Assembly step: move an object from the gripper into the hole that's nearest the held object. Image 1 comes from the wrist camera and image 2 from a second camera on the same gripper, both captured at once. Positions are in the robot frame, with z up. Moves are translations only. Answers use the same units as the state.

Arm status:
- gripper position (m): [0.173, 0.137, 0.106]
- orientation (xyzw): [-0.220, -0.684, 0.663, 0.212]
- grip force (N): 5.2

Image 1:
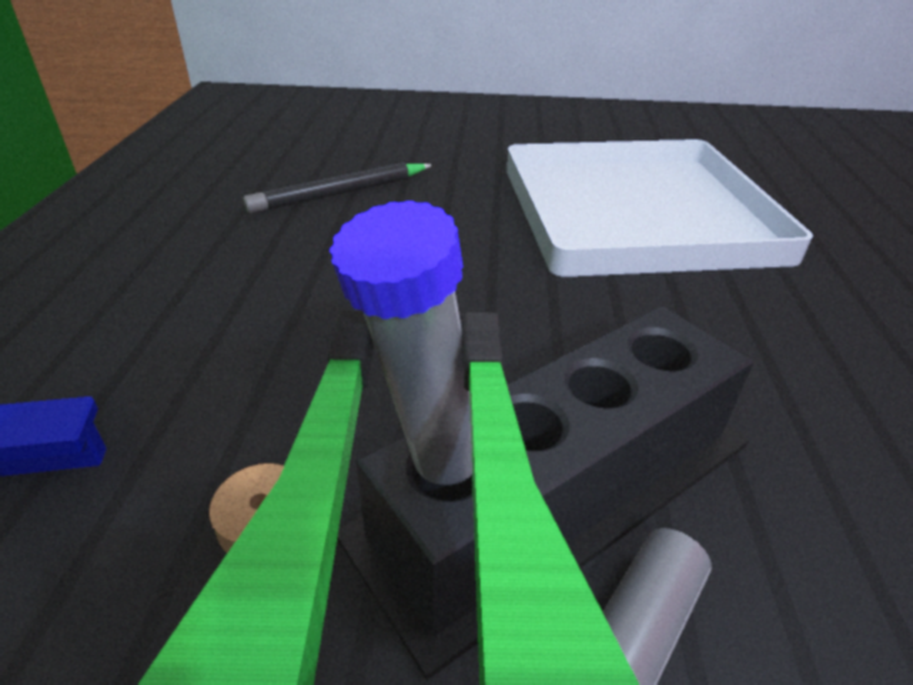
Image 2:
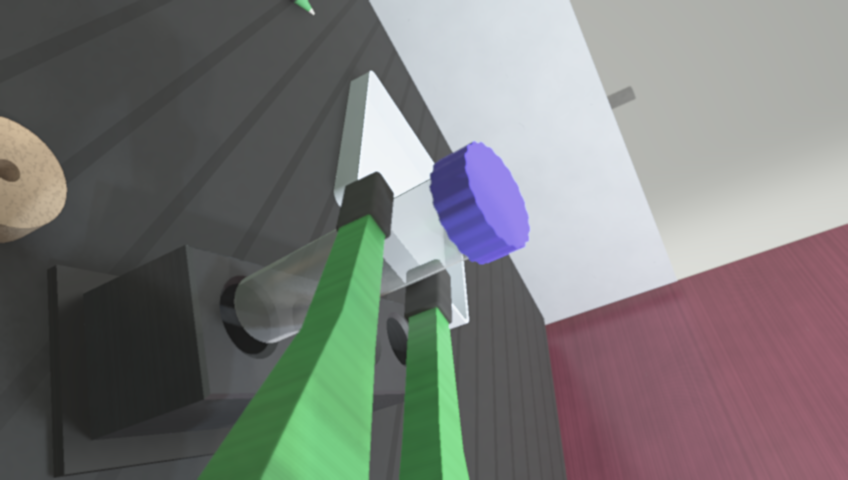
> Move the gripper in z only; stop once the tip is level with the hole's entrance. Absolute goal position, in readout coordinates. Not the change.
[0.173, 0.137, 0.102]
